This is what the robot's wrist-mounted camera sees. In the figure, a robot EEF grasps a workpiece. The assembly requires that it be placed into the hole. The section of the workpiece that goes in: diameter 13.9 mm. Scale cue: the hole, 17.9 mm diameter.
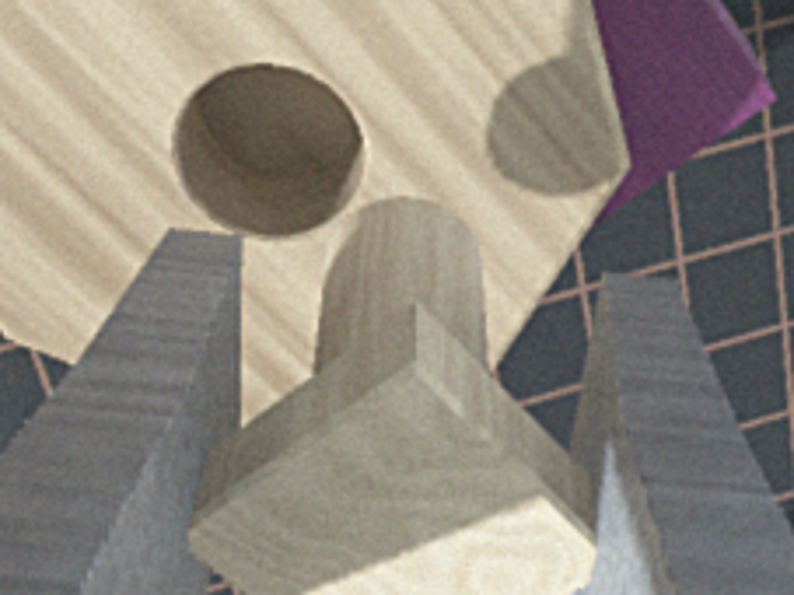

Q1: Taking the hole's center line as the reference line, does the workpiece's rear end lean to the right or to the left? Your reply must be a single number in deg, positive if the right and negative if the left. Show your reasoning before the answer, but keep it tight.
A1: Tip at (404, 258)
30 mm back along its center line: (399, 472)
If it were straight, that would be at (396, 471)
The difference has a component of 3.2 px to the right
At about 13.97 px/mm, that's 3.2 / 13.97 = 0.2 mm
Its rear end leans asin(0.2 / 30) = 0° that way
Final answer: 0

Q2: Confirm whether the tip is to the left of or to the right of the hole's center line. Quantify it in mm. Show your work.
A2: Tip at (404, 258), hole at (270, 155)
Gap along the axis ≈ 12.1 mm
Pushed straight in, it lands at (406, 195)
Its miss has a component of 139.9 px to the right
Scale that way ≈ 10.51 px/mm
Offset = 139.9 / 10.51 = 13.3 mm
Final answer: 13.3 mm right

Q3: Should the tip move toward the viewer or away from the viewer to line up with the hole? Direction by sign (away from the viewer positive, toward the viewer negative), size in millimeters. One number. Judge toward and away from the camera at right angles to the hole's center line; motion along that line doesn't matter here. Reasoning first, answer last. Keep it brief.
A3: Tip at (404, 258), hole at (270, 155)
Gap along the axis ≈ 12.1 mm
Pushed straight in, it lands at (406, 195)
Its miss has a component of 19.8 px away from the viewer
Scale that way ≈ 9.46 px/mm
Offset = 19.8 / 9.46 = 2.1 mm
Final answer: -2.1
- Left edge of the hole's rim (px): (176, 141)
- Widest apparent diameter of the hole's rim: 191 px
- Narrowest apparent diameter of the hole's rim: 169 px
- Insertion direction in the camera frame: [0.00, -0.60, 0.80]
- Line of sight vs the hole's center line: 27°
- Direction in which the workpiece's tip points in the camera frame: [-0.01, -0.60, 0.80]
